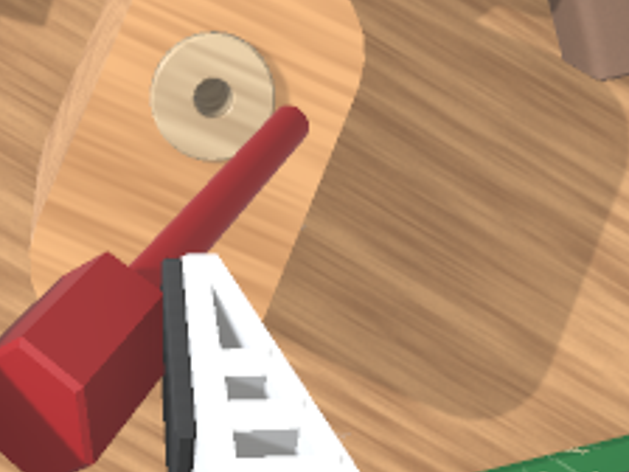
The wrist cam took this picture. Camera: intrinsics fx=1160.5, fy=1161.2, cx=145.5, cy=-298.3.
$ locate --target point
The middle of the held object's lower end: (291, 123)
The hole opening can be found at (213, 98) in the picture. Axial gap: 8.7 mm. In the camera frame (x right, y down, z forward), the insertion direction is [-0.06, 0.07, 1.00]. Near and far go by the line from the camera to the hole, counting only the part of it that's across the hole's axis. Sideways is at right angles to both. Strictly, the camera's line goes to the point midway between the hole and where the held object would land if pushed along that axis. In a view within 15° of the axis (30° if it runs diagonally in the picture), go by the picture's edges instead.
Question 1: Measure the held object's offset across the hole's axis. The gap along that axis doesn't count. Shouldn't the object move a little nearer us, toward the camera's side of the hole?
Yes
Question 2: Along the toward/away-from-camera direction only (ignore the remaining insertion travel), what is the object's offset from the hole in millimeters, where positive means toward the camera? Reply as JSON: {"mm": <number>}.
{"mm": -4.9}
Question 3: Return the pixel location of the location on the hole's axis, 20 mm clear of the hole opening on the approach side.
(234, 145)
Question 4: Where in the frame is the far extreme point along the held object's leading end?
(299, 141)
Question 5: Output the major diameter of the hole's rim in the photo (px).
40
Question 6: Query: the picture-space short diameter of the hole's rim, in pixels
38
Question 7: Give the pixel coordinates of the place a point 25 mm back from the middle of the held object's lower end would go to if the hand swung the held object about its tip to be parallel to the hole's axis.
(335, 194)
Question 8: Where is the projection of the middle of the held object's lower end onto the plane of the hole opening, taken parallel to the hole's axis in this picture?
(279, 104)
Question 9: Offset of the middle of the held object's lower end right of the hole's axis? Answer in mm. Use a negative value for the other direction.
7.3
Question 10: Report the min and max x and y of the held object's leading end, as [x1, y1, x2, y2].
[273, 105, 309, 142]
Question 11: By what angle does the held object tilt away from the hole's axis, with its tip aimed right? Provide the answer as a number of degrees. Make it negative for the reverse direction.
32
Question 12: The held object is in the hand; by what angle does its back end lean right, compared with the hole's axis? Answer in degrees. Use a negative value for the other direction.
-32
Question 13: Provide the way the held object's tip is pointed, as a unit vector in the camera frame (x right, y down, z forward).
[0.47, -0.09, 0.88]
